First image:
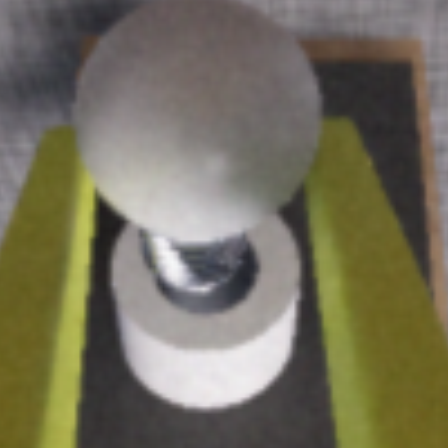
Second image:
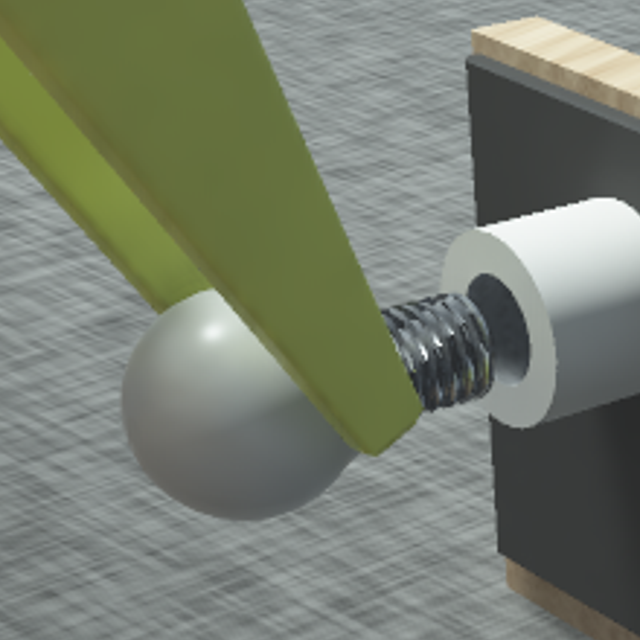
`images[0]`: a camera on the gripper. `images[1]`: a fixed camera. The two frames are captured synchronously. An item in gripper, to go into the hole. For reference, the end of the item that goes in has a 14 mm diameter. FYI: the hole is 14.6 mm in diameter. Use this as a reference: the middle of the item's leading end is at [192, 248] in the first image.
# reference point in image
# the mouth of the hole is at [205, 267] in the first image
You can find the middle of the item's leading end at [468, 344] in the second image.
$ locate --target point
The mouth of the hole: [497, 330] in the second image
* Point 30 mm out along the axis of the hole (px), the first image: [203, 146]
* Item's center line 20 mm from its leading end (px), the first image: [195, 167]
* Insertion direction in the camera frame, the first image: [0.07, 0.66, 0.75]
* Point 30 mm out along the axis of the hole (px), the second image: [286, 389]
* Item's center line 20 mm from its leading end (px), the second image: [324, 382]
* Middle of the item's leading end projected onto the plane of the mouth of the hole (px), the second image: [505, 334]
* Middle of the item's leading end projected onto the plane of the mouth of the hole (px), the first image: [192, 267]
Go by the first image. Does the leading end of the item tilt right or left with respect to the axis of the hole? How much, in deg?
2° left
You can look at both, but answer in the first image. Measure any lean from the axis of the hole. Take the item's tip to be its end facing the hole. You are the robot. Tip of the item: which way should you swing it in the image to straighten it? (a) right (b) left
a
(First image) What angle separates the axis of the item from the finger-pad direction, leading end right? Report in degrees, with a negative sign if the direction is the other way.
-2
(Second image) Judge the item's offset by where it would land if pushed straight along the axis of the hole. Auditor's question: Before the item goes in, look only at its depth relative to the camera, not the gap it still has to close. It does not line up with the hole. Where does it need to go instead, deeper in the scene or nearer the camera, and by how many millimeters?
Deeper in the scene, 1.6 mm
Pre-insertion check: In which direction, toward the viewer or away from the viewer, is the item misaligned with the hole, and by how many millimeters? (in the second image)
Toward the viewer, 1.6 mm
